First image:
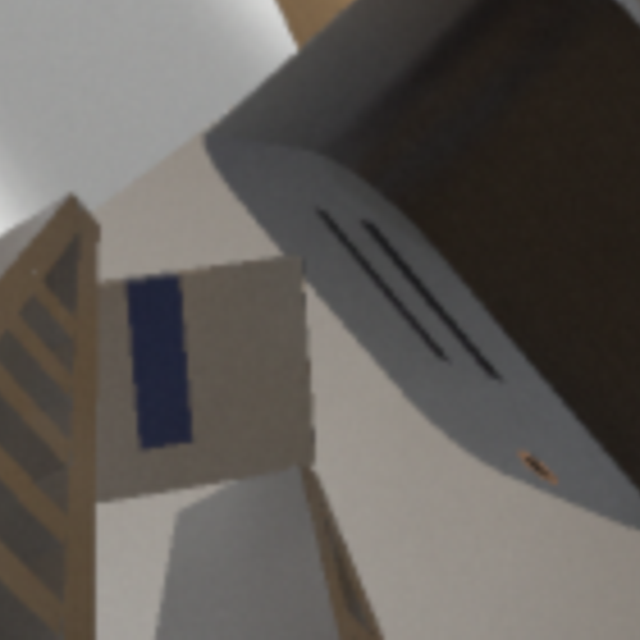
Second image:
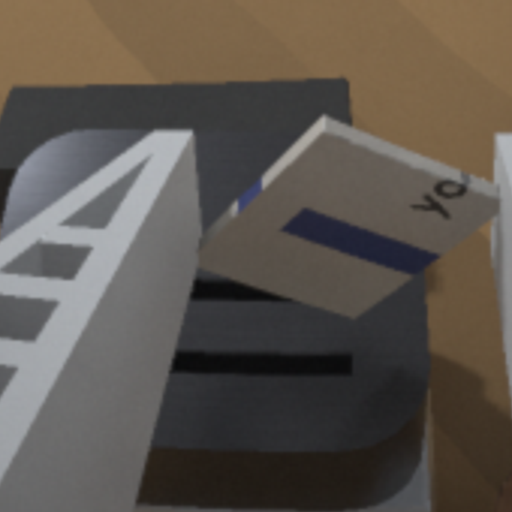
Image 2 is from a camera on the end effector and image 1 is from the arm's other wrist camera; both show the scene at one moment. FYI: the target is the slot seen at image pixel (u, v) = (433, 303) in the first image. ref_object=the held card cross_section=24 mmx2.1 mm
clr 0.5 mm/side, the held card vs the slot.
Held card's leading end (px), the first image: (306, 360)
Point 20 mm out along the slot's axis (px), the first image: (299, 432)
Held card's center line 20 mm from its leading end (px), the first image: (124, 390)
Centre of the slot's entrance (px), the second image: (258, 363)
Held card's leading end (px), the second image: (272, 286)
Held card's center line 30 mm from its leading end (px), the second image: (411, 171)
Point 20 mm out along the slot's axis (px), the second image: (239, 299)
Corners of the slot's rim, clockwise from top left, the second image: (167, 350), (351, 353), (352, 373), (165, 370)
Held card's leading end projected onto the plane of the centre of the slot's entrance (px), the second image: (282, 329)
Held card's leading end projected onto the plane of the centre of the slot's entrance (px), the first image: (393, 277)
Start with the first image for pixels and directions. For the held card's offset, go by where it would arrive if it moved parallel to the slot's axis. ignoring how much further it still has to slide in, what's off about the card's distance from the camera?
it's too far
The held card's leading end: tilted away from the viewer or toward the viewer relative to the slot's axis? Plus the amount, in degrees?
Away, 15°
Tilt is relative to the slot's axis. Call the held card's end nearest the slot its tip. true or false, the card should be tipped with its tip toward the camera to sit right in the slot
true
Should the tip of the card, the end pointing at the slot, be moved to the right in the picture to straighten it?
No
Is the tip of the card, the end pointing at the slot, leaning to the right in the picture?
Yes
